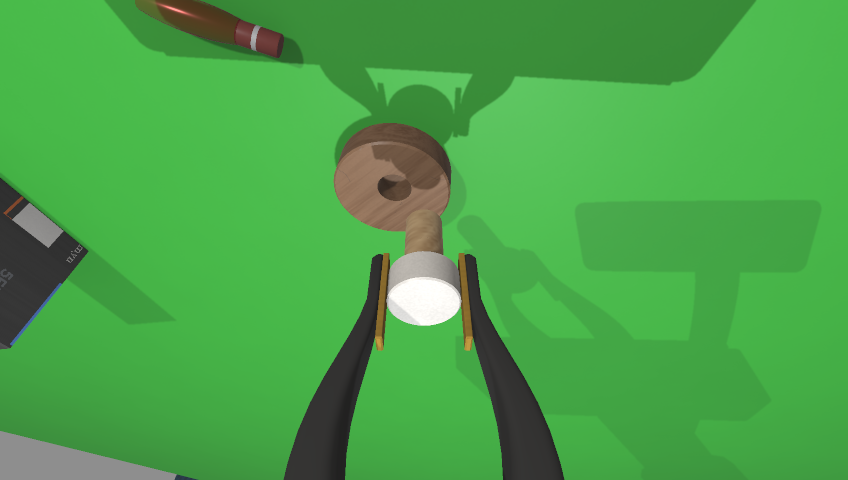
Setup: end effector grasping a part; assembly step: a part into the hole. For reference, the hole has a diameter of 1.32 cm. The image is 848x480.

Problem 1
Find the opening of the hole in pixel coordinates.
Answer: [394, 188]
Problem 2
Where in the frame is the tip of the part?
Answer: [423, 223]
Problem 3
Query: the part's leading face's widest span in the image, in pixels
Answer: 36 px
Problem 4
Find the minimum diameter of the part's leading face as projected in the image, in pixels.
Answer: 27 px
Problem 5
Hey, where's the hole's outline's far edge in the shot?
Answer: [393, 200]
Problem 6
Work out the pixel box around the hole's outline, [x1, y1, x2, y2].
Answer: [377, 174, 411, 201]
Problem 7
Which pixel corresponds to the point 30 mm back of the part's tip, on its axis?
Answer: [423, 288]
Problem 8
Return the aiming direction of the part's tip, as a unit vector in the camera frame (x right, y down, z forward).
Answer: [0.00, -0.67, 0.74]
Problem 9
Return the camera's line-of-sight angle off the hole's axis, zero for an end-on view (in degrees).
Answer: 41°
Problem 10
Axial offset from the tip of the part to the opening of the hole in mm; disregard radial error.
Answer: 19 mm
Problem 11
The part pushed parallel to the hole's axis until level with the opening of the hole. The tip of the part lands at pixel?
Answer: [427, 187]
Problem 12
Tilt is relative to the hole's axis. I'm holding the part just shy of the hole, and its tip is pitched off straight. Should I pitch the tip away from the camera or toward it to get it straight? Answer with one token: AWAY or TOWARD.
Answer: TOWARD
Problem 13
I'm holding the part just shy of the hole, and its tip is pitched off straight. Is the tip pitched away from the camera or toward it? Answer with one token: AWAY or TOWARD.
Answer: AWAY
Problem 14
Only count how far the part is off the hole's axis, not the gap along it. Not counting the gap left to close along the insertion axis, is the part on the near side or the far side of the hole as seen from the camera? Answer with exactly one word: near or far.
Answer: near
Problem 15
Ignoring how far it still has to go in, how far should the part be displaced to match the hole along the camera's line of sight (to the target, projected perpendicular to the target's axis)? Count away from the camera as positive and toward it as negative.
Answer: +3 mm
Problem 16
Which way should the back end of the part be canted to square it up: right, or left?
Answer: It should be canted left.
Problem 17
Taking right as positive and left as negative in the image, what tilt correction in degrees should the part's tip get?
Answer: 4°
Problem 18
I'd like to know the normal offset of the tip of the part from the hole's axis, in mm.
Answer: 13 mm
